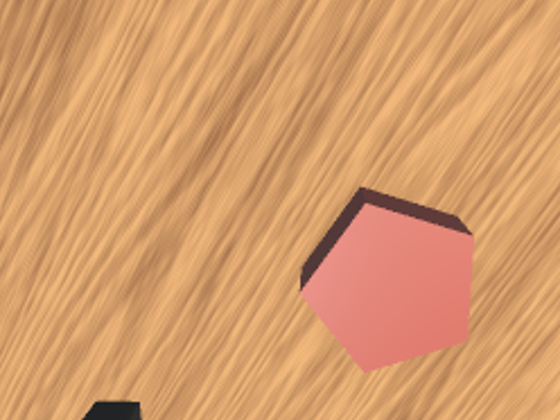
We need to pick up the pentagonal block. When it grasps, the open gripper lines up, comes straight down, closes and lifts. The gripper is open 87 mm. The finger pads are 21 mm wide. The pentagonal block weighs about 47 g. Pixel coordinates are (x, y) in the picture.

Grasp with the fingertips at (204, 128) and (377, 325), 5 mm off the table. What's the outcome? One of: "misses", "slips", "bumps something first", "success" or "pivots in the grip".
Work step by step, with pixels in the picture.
Way in: a finger hits the pentagonal block at (360, 367).
Answer: bumps something first
